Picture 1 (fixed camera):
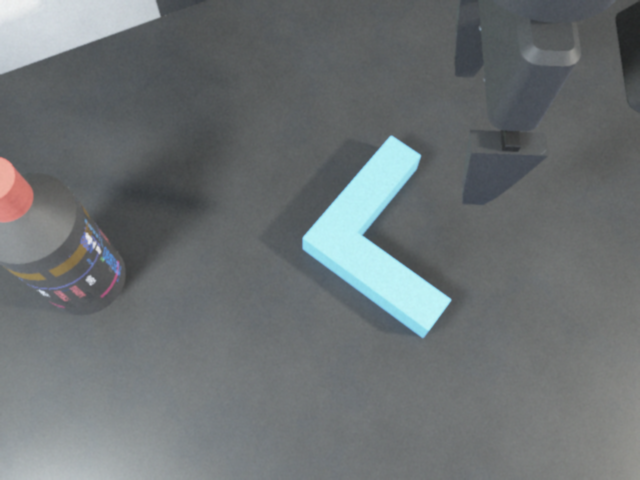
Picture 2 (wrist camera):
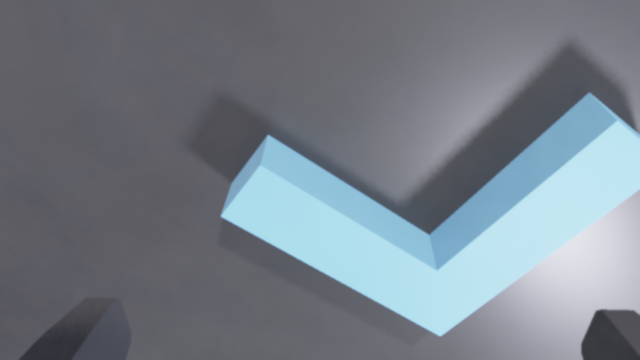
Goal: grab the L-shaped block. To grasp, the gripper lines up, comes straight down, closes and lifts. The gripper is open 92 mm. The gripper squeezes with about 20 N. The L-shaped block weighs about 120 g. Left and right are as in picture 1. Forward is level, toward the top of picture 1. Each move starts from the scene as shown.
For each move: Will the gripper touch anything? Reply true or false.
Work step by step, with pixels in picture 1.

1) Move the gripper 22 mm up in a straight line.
Path of the gripper's tip: (467, 134) to (476, 116)
Height above the table: 107 mm to 128 mm
Nothing is in the way.
Answer: false

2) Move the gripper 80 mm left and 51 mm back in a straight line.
Path of the gripper's tip: (467, 134) to (348, 202)
Height above the table: 107 mm to 107 mm
Nothing is in the way.
Answer: false
